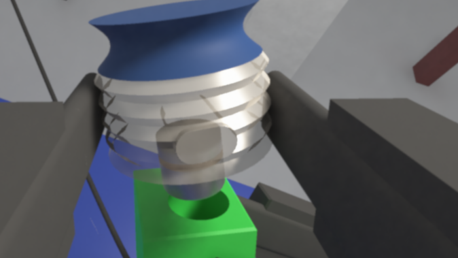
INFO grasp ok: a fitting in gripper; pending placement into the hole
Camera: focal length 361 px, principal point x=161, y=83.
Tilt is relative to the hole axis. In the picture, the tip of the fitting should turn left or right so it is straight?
left
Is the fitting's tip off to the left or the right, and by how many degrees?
The right, 7°
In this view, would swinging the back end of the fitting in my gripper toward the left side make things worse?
Yes
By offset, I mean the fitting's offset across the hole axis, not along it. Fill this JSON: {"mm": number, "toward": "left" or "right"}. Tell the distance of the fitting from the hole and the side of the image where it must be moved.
{"mm": 1.8, "toward": "right"}
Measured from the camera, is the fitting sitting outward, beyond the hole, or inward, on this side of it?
Inward
